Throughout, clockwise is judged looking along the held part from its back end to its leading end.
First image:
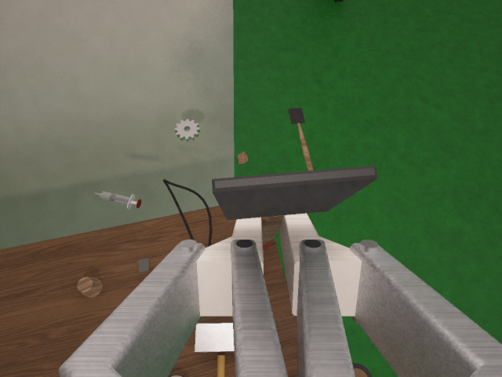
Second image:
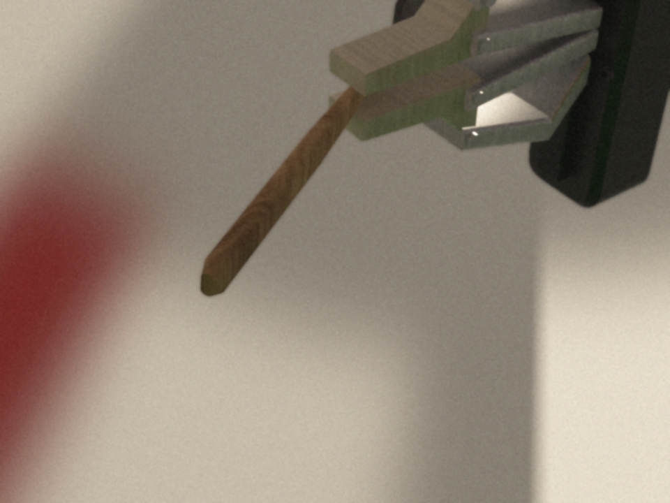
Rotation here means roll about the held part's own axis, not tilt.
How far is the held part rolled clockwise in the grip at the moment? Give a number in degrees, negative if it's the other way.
-5
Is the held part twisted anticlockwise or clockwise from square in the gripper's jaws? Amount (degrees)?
anticlockwise, 5°
